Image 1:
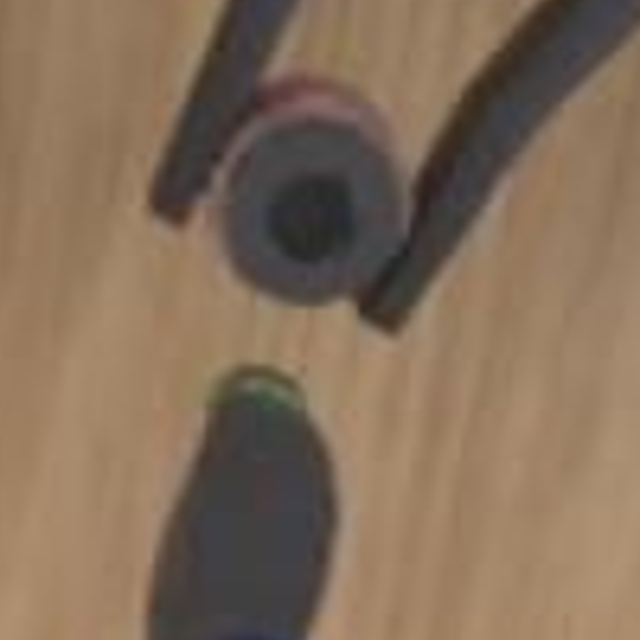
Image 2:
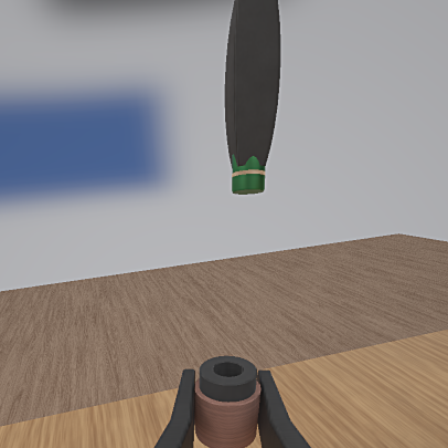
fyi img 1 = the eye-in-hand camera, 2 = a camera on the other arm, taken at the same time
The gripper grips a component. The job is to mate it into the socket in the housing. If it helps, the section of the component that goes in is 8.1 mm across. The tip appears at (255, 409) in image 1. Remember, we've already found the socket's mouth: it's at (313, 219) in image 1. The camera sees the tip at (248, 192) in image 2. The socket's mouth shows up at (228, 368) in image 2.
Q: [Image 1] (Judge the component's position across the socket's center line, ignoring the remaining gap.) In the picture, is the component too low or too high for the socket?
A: It's too low in the picture.
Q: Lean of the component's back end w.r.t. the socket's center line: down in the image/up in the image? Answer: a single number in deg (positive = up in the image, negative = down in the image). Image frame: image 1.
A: -10
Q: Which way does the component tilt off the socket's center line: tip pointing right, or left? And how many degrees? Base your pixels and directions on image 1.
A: Right, 4°
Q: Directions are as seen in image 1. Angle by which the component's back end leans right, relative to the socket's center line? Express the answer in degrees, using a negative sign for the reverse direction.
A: -4
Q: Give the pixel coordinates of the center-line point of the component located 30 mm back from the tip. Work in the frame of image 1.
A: (234, 616)
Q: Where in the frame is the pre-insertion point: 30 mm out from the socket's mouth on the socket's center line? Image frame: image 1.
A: (332, 293)
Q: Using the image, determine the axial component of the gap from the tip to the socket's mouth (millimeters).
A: 46.5 mm
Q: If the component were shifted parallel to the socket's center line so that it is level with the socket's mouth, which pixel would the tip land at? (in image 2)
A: (238, 356)
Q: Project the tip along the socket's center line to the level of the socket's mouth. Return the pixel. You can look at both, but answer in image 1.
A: (241, 272)
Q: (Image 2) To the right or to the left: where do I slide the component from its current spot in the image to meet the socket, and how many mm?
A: To the left, 3.0 mm
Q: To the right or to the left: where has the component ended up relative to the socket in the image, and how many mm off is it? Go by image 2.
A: To the right, 3.0 mm
